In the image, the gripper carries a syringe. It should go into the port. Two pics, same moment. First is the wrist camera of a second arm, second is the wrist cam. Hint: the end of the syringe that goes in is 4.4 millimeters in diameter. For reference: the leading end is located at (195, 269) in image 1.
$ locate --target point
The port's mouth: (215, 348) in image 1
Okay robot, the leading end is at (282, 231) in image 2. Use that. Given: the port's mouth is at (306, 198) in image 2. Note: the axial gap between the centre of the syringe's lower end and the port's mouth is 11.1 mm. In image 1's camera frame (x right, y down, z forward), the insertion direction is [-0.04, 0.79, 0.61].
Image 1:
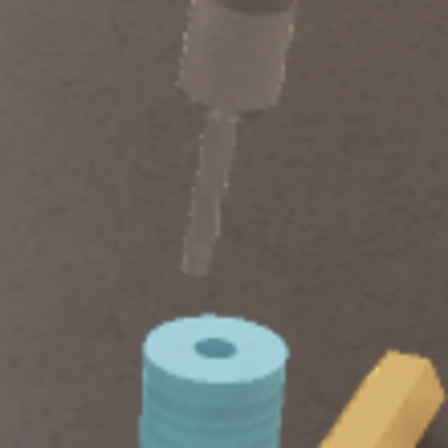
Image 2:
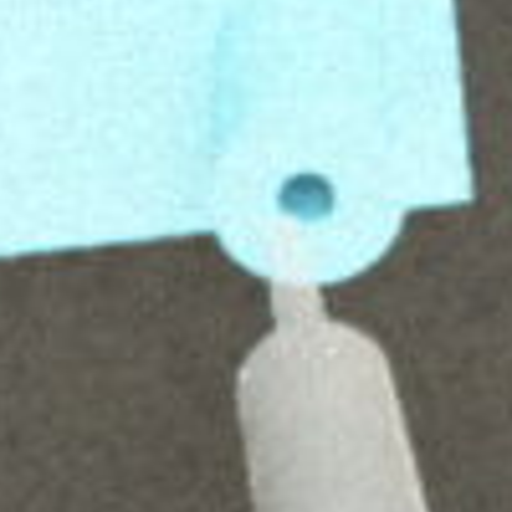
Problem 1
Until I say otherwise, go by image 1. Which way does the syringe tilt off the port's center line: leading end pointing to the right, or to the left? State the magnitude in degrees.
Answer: Left, 7 degrees
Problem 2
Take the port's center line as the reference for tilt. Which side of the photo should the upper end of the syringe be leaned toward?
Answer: The left.
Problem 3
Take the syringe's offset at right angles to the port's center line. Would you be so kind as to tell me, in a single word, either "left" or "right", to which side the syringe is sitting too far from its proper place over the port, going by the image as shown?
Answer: left
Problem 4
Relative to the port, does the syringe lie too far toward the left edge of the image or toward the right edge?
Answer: It lies too far toward the left edge.
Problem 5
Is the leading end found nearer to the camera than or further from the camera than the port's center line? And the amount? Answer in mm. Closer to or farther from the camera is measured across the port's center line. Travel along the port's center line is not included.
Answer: Further, 0.2 mm
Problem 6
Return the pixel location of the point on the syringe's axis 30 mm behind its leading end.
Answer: (236, 44)
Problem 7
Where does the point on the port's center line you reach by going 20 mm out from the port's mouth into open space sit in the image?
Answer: (225, 206)
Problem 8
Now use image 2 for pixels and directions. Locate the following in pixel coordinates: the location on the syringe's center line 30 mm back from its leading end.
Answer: (322, 427)
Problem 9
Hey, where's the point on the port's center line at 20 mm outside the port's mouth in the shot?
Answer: (314, 297)
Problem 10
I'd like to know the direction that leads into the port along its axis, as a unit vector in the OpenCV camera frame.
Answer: [0.02, -0.41, 0.91]
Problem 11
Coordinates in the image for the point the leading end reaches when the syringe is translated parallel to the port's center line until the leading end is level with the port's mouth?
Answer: (279, 180)
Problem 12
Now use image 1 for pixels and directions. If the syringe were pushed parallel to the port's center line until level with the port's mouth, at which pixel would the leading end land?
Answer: (190, 346)
